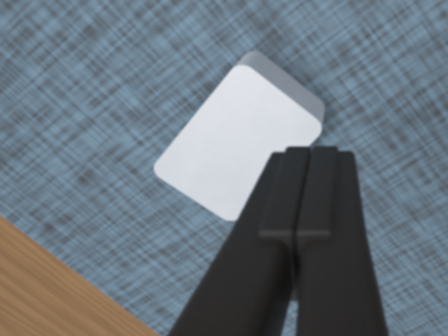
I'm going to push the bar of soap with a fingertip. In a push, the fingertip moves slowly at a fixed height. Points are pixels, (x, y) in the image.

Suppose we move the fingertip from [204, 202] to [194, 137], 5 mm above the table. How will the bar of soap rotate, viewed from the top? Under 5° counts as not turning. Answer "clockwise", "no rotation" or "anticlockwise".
clockwise
